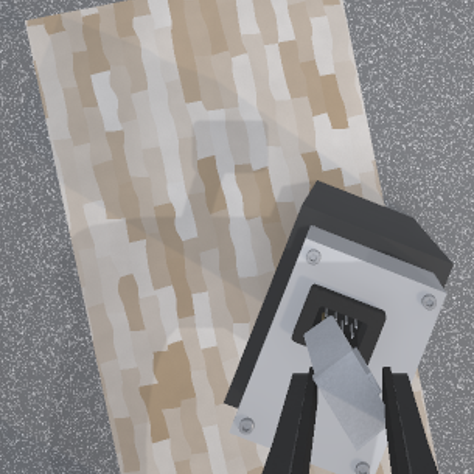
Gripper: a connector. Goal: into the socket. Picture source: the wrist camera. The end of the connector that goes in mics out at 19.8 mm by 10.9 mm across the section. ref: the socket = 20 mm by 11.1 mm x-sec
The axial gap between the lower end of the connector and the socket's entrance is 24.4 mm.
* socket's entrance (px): [339, 328]
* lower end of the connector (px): [332, 350]
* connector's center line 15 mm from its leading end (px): [342, 373]
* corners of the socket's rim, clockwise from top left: [320, 305], [368, 324], [357, 351], [309, 332]
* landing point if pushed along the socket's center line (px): [334, 315]
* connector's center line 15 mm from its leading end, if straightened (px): [331, 378]
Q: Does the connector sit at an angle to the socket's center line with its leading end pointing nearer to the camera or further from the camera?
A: further
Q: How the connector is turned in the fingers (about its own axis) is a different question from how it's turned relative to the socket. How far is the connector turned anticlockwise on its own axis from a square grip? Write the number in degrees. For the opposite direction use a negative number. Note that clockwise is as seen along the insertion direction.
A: +31
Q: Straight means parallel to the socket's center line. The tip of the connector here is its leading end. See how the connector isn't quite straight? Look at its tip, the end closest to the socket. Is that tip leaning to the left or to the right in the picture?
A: Left
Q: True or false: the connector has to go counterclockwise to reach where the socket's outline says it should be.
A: True.
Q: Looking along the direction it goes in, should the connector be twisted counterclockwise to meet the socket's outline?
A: Yes.
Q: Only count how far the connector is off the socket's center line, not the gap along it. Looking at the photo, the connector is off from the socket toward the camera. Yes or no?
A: Yes
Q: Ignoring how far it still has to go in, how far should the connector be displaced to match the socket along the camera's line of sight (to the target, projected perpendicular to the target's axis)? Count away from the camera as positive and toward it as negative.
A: +4.8 mm
